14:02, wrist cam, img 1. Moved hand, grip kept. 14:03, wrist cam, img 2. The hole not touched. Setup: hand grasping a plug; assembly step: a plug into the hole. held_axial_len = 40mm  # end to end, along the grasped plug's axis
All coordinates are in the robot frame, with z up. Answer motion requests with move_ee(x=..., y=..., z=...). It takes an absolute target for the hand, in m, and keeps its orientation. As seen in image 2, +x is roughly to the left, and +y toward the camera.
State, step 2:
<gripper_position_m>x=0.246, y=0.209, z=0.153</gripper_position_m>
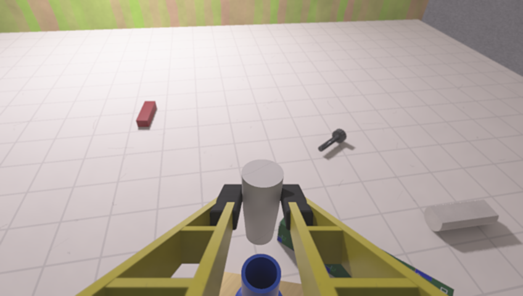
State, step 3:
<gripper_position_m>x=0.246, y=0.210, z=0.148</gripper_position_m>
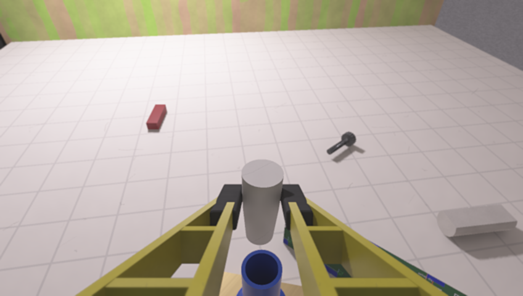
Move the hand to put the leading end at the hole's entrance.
move_ee(x=0.245, y=0.219, z=0.130)
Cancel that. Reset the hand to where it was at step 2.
move_ee(x=0.246, y=0.209, z=0.153)
